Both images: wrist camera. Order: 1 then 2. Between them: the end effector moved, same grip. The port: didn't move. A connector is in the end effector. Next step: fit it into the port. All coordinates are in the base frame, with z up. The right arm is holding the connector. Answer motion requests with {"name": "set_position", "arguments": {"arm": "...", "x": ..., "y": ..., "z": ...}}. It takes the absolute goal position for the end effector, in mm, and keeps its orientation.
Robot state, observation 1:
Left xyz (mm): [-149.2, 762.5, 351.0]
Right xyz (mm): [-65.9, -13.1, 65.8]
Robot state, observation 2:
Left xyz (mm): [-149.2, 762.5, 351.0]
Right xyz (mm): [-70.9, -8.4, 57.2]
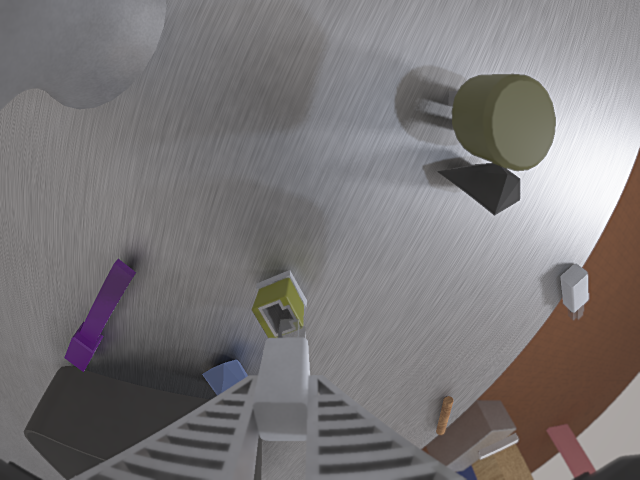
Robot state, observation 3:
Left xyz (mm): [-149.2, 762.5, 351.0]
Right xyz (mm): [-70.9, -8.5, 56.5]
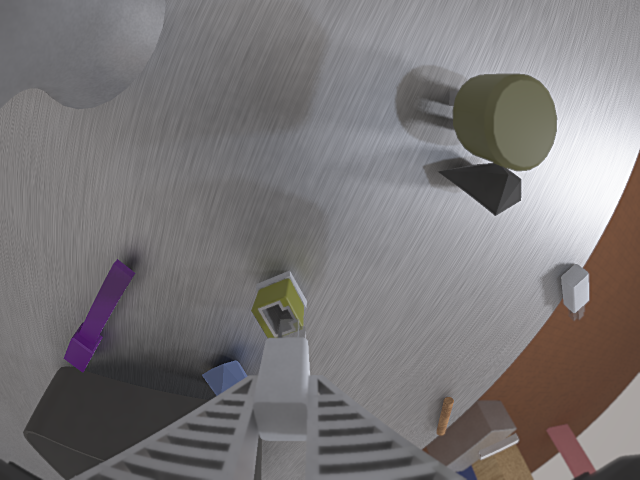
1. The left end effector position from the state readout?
[-149.2, 762.5, 351.0]

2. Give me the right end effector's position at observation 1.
[-65.9, -13.1, 65.8]
